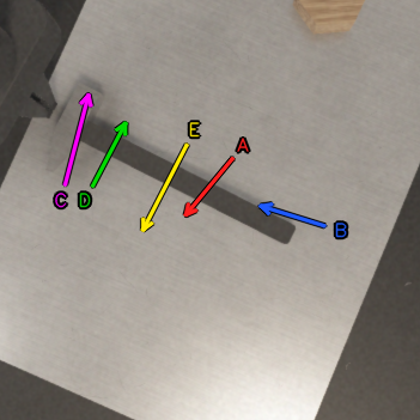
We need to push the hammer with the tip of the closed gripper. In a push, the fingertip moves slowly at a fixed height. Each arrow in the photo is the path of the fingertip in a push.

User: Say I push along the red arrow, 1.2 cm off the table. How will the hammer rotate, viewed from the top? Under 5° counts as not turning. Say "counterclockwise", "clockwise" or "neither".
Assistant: clockwise
